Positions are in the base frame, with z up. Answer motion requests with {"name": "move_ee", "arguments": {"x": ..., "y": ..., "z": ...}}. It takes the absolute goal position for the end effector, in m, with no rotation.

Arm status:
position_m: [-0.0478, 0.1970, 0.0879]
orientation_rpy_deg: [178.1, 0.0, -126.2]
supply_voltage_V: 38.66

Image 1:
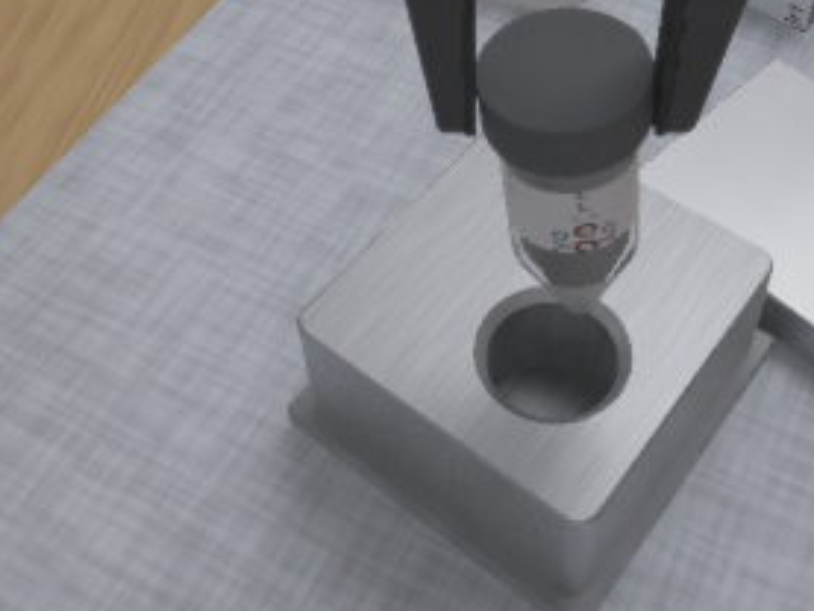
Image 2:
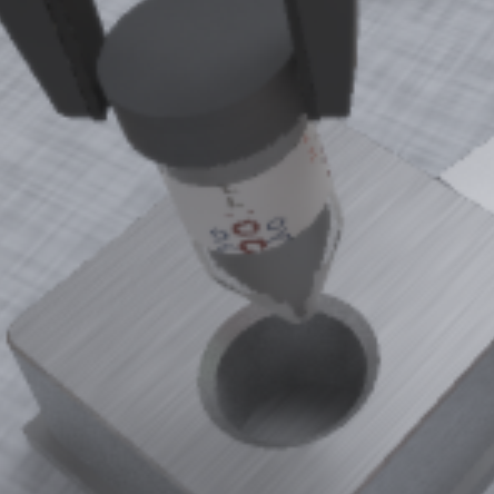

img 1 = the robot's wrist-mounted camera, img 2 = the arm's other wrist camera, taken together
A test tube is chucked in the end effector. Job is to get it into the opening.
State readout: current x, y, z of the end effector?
[-0.0478, 0.1970, 0.0879]

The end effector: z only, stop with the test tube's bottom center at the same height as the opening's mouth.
{"name": "move_ee", "arguments": {"x": -0.0478, "y": 0.1970, "z": 0.0733}}

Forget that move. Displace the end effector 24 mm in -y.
{"name": "move_ee", "arguments": {"x": -0.0478, "y": 0.1730, "z": 0.0879}}
